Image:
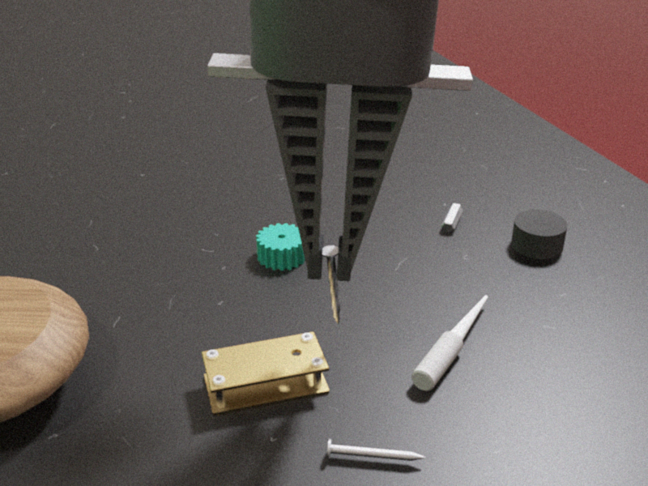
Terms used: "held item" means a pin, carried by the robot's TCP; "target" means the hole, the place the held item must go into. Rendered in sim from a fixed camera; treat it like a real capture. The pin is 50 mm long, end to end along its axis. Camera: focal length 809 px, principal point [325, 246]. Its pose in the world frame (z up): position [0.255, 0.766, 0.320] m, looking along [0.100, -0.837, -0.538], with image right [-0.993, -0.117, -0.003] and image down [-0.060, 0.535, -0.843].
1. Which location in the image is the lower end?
[338, 323]

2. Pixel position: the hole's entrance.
[296, 352]

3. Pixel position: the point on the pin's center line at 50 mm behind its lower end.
[330, 251]

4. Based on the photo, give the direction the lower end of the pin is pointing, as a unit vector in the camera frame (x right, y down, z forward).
[0.09, 0.84, 0.53]

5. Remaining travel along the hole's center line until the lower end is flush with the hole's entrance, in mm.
14.3 mm

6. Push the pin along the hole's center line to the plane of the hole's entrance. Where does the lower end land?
[337, 343]

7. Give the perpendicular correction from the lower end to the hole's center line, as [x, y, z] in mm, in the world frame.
[22.9, 11.3, 0.0]

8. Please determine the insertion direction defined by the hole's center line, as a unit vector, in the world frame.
[0.00, 0.00, -1.00]

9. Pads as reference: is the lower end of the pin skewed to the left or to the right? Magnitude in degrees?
right, 8 degrees

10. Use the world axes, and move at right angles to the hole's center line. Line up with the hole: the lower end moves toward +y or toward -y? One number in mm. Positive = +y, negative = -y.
11.3

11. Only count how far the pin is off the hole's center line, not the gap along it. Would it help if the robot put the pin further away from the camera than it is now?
No

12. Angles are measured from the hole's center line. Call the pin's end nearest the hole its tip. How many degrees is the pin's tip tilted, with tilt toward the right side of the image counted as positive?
5°
